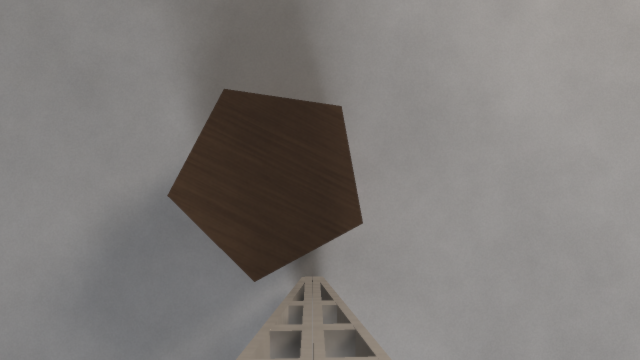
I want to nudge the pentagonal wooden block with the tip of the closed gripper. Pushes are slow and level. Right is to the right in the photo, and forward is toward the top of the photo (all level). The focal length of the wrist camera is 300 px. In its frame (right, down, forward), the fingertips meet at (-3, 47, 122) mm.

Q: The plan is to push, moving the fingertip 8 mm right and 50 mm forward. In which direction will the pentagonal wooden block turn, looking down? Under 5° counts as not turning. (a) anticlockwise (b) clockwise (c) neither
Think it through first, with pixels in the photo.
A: The push goes from (312, 296) to (332, 174).
In the photo, it goes mostly up.
The center of mass is at (277, 181). Projected to the push's height, it's at (281, 183).
The push's line passes right of the center of mass.
Pushing up, right of the center of mass, turns it counterclockwise.
Answer: a
